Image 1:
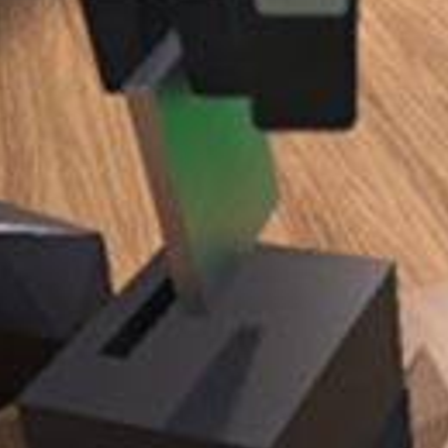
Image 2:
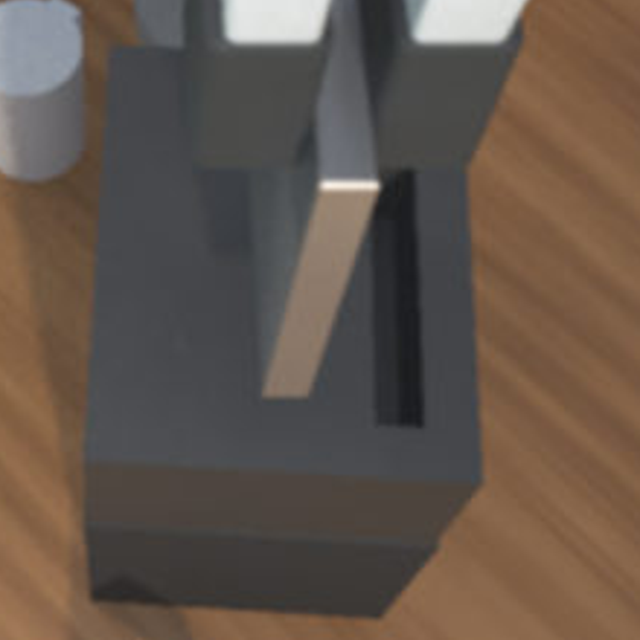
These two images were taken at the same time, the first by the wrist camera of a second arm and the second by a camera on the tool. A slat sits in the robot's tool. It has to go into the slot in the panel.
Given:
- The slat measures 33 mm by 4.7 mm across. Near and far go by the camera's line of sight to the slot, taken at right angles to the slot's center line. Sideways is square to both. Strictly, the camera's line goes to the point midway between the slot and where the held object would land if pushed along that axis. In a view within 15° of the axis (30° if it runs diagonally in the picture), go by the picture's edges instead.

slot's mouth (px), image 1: x=159, y=301
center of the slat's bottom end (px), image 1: x=234, y=255
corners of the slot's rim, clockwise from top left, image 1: x=190, y=250, x=217, y=254, x=125, y=359, x=95, y=354
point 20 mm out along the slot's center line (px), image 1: x=142, y=200
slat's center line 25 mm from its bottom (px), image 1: x=204, y=127
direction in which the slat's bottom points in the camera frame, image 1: [0.15, 0.84, 0.53]
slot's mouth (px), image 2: x=396, y=287
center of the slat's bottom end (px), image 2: x=275, y=259
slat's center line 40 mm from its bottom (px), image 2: x=330, y=37
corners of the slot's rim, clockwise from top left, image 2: x=369, y=157, x=415, y=159, x=425, y=428, x=374, y=425
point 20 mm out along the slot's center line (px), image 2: x=427, y=213
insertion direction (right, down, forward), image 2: [0.04, 0.43, 0.90]
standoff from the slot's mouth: 10 mm
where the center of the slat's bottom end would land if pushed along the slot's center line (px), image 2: x=267, y=295
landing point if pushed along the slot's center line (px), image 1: x=241, y=308
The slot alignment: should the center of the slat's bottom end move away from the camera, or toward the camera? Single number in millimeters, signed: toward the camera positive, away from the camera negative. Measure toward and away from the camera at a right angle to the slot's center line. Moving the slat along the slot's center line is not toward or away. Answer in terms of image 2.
-6
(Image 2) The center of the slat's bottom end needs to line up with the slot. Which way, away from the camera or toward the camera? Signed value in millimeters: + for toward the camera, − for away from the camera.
-6
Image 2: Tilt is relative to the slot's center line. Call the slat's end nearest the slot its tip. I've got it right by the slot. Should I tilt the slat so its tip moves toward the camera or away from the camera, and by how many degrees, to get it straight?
Tip away from the camera, 6°
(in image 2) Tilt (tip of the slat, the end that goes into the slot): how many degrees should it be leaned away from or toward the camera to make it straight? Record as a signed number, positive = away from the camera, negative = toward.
6°
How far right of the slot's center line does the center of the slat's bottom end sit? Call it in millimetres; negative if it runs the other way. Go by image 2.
-14
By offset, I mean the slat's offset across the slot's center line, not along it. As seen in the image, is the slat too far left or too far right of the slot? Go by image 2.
Too far left
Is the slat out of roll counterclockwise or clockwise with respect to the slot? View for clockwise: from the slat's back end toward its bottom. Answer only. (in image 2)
counterclockwise
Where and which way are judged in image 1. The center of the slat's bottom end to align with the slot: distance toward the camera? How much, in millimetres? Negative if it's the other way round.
-6
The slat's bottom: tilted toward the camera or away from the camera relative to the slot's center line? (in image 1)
away
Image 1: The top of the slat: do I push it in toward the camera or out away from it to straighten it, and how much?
Out away from the camera, 4 degrees
